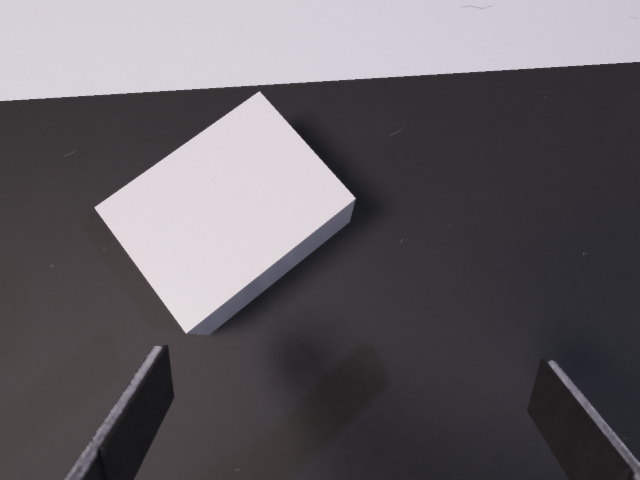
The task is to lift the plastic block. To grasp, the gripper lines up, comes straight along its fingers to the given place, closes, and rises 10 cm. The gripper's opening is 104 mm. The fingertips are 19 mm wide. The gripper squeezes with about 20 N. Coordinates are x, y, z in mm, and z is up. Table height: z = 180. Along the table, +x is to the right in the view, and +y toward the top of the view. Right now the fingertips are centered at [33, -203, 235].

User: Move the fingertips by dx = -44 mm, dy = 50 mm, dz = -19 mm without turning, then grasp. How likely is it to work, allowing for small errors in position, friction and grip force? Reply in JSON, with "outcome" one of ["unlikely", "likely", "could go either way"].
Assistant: {"outcome": "unlikely"}

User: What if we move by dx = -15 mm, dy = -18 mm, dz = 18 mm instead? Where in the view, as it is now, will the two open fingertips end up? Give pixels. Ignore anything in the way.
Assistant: [73, 457] and [517, 474]

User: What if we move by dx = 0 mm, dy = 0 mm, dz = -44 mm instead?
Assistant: [210, 364] and [476, 373]

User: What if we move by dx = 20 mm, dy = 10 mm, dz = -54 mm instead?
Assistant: [266, 338] and [513, 347]

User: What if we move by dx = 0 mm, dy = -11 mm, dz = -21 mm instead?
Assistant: [190, 402] and [505, 414]

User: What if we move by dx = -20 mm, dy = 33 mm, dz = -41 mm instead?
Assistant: [165, 280] and [422, 289]

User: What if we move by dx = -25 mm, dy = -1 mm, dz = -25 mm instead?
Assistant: [123, 370] and [423, 381]

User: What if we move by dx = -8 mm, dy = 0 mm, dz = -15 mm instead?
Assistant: [162, 368] and [484, 380]
